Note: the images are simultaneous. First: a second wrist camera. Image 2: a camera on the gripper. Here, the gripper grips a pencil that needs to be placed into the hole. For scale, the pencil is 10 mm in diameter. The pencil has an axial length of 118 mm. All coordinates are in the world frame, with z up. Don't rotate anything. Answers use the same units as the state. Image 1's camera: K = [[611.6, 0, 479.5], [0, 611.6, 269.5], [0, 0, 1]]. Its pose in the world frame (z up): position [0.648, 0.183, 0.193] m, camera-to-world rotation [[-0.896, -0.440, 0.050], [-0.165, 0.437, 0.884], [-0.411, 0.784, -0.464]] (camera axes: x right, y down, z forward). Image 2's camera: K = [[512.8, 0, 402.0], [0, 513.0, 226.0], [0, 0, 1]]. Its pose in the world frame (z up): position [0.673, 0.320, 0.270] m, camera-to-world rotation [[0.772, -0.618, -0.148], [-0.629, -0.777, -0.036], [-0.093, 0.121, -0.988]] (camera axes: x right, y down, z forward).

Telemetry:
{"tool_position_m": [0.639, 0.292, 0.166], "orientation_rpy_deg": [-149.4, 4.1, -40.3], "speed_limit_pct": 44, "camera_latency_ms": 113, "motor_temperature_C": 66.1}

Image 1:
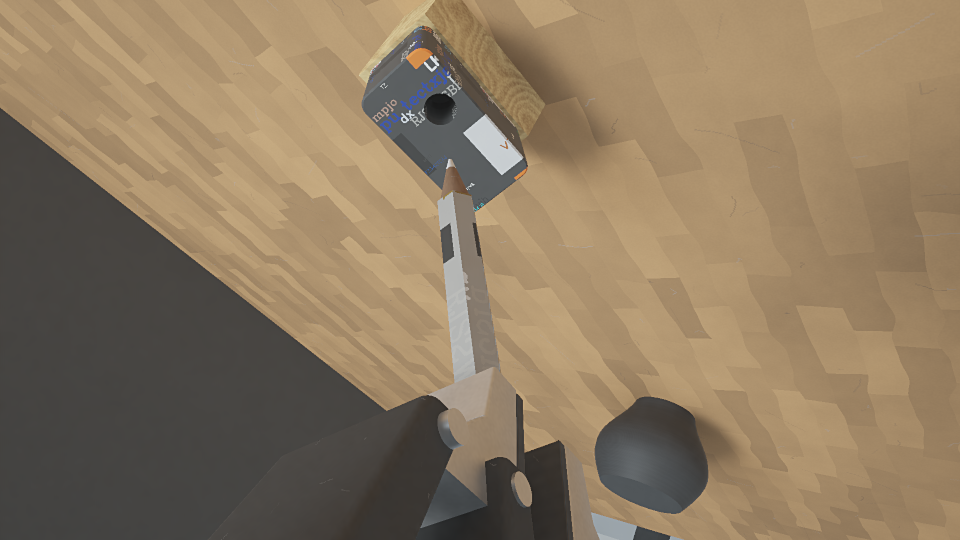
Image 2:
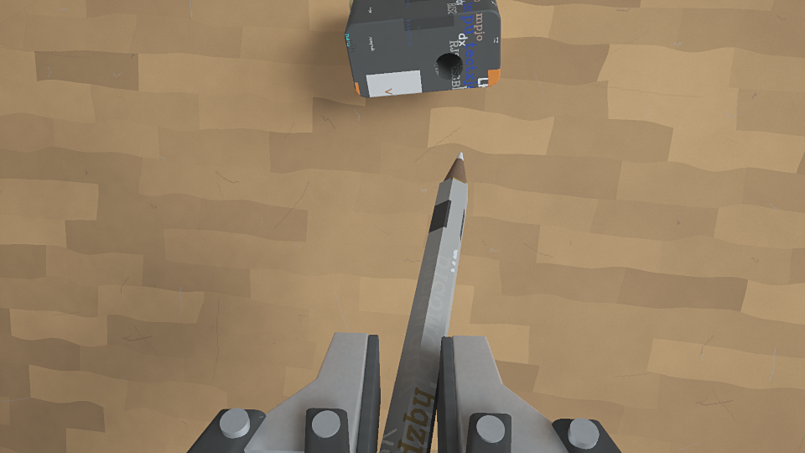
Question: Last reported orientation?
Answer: [-149.4, 4.1, -40.3]
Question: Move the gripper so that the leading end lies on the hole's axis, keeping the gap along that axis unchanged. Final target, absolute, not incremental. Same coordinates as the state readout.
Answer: [0.640, 0.296, 0.169]
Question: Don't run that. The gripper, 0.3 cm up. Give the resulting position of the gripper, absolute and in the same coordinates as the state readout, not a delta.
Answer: [0.639, 0.292, 0.169]
